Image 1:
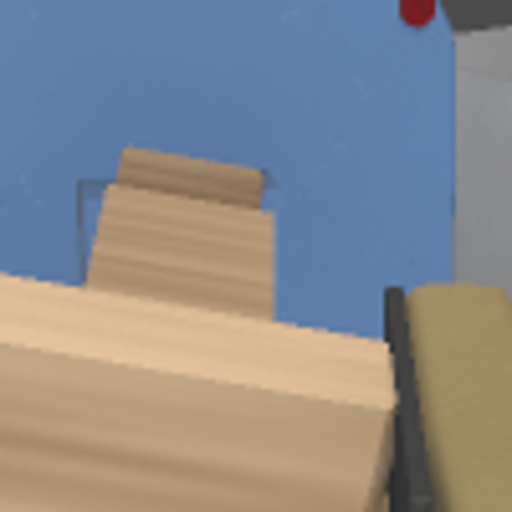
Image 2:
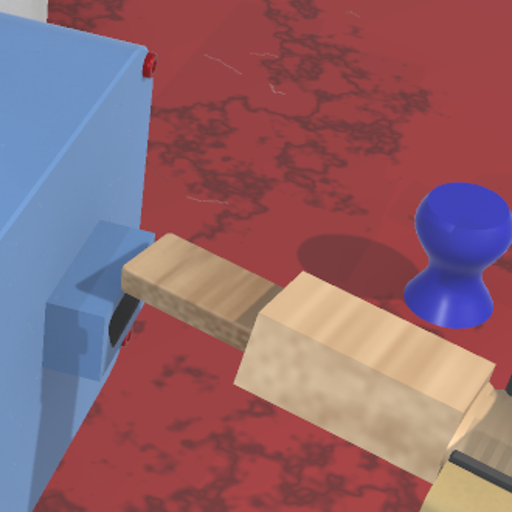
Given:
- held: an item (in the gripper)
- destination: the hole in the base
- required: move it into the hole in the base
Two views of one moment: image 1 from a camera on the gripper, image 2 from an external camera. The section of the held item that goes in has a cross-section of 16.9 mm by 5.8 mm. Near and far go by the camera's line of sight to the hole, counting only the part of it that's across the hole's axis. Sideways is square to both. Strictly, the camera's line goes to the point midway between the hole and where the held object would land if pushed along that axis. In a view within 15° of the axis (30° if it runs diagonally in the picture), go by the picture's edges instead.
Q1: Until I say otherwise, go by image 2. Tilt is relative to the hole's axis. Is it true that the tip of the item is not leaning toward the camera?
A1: Yes

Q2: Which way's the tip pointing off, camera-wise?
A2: Away from the camera.

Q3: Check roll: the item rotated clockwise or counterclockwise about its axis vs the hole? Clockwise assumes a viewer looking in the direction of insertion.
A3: clockwise

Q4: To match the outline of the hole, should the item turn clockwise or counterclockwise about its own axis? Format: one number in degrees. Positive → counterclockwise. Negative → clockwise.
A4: 10.9

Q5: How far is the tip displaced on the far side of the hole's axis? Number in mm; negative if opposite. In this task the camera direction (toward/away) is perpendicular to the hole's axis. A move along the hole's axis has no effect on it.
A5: -4.9
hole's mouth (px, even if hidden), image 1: (184, 245)
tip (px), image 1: (189, 179)
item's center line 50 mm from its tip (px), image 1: (168, 361)
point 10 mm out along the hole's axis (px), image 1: (196, 268)
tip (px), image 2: (141, 263)
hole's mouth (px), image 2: (128, 305)
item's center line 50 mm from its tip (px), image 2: (421, 401)
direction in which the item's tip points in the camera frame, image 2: [-0.89, -0.41, 0.18]
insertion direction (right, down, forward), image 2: [-0.97, -0.23, 0.09]
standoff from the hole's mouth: 1.4 mm
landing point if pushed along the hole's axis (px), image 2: (133, 261)
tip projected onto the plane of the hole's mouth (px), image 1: (187, 176)
